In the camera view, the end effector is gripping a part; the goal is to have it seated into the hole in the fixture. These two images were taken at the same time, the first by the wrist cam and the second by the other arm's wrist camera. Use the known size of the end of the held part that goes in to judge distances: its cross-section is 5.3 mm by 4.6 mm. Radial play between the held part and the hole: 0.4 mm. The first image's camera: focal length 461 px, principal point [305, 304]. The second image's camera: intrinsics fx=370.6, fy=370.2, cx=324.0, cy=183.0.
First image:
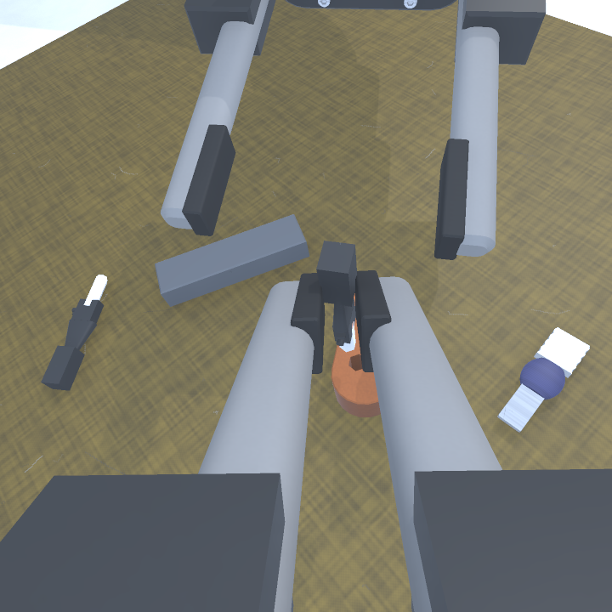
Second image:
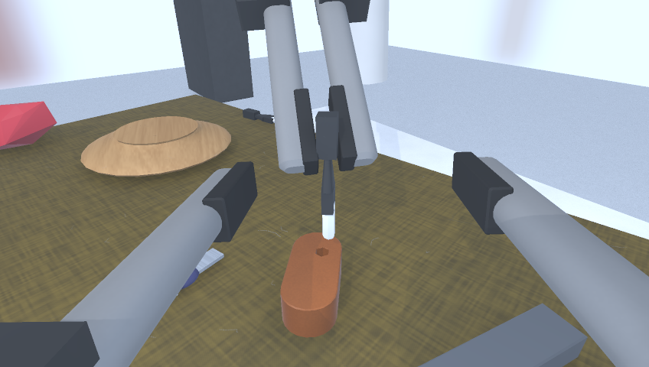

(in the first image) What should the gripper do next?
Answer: Swing the part's tail end 3 degrees further from the camera, pivoting on its leading end. Shift the part 2.4 mm to the right and 2.1 mm nearer to the camera. Then slide it straight in.
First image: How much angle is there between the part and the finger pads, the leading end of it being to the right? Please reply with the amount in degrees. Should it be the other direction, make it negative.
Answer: 3
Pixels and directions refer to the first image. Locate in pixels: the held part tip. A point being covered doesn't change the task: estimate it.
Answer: [348, 346]
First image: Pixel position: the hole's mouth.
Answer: [357, 362]
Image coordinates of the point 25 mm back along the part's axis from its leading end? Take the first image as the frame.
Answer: [343, 310]
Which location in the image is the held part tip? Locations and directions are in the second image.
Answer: [328, 236]
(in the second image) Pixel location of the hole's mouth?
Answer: [322, 251]
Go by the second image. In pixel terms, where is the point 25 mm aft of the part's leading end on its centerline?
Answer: [328, 181]
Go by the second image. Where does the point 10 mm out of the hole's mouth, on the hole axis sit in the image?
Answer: [322, 232]
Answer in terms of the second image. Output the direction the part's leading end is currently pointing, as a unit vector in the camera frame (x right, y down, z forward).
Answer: [0.02, 0.90, 0.44]
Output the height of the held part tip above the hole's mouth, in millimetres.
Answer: 8.8
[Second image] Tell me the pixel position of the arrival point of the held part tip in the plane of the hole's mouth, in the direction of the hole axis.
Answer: [328, 254]
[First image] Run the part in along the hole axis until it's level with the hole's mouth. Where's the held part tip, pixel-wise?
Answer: [349, 357]
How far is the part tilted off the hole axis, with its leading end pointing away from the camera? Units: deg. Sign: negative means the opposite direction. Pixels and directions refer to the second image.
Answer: -3
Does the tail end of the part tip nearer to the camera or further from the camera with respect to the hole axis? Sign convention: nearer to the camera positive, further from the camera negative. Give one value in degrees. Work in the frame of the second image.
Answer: -3
